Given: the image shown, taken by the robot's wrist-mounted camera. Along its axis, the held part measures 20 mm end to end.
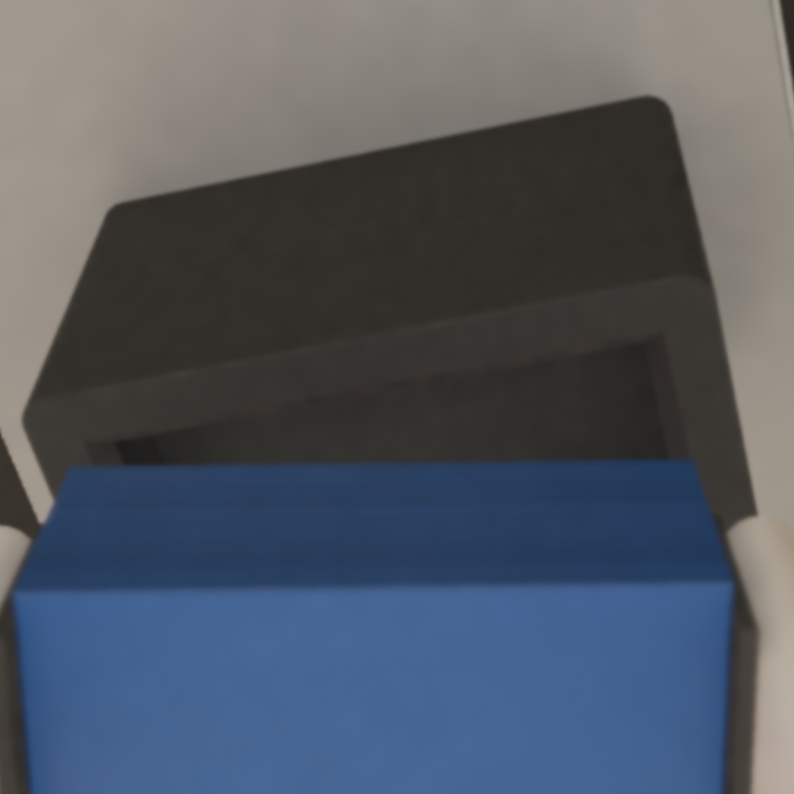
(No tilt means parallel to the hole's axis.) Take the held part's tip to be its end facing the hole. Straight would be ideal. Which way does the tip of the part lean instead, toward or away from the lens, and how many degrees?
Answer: Away from the lens, 11°
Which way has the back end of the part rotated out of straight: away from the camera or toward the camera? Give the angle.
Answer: Toward the camera, 11°
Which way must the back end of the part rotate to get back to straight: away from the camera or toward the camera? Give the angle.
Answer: Away from the camera, 11°
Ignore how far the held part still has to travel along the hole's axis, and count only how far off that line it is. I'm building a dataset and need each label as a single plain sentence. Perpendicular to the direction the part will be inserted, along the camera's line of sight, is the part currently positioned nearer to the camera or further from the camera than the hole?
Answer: It is positioned nearer to the camera.
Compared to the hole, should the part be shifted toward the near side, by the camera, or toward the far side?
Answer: Toward the far side, 7.0 mm.
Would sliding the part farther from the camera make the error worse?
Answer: No
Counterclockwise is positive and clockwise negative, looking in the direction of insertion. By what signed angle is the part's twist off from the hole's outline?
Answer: -13°
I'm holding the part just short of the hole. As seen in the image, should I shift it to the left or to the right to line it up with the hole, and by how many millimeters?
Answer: To the right, 1.2 mm
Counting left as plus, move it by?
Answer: -1.2 mm
